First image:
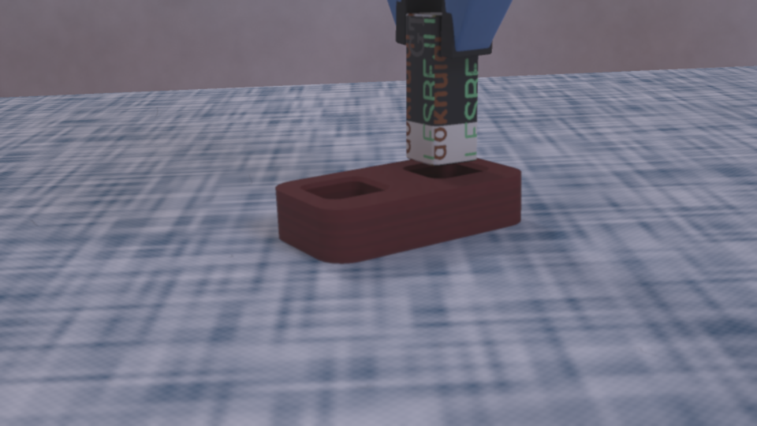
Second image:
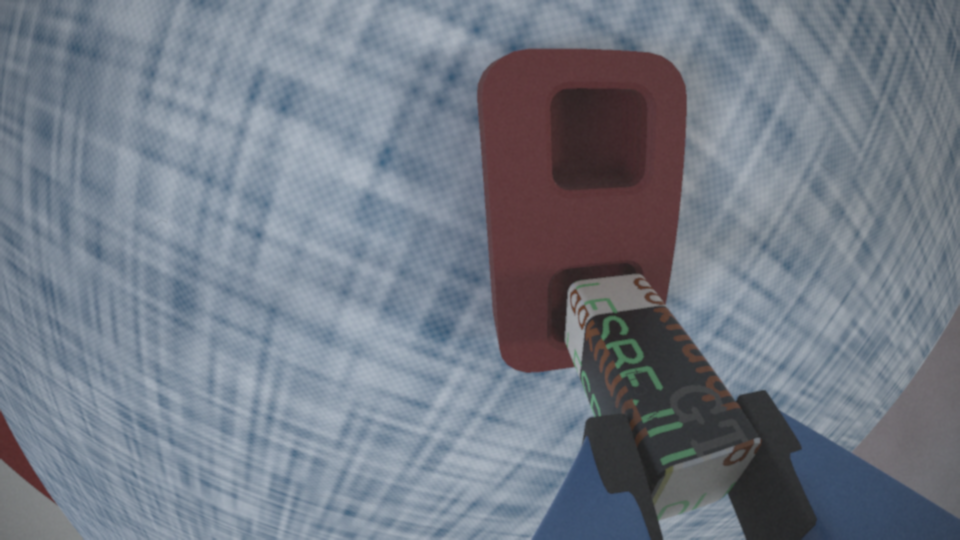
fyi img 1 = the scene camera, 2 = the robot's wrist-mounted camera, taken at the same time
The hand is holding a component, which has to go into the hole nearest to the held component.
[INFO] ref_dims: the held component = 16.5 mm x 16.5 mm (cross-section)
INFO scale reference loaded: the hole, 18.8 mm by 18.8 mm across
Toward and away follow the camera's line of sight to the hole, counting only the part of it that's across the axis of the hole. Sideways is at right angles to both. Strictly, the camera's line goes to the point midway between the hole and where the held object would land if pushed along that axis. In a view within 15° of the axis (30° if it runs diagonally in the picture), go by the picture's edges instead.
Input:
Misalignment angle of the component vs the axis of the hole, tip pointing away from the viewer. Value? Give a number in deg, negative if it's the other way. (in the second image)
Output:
-2

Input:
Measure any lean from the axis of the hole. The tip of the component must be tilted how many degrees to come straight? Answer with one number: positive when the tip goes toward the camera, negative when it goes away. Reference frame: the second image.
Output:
-2°

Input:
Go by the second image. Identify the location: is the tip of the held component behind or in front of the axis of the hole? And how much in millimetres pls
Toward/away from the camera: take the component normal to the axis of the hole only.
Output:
In front, 0.3 mm

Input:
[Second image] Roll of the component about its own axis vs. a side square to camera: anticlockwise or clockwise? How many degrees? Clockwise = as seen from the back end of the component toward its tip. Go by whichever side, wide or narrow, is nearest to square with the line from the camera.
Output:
Clockwise, 30 degrees
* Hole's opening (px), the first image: (445, 168)
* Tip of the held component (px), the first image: (441, 159)
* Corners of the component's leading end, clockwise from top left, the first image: (404, 157), (446, 152), (477, 160), (434, 166)
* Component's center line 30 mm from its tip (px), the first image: (441, 58)
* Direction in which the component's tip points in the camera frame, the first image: [0.01, 0.97, 0.25]
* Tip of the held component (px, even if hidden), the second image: (604, 310)
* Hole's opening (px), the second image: (595, 307)
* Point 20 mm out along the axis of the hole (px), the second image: (629, 368)
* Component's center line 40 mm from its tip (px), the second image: (690, 473)
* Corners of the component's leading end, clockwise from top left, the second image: (570, 282), (643, 274), (632, 334), (566, 344)
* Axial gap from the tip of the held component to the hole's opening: 2.9 mm
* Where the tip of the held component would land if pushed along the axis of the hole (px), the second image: (599, 303)
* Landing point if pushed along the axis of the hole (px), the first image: (441, 168)
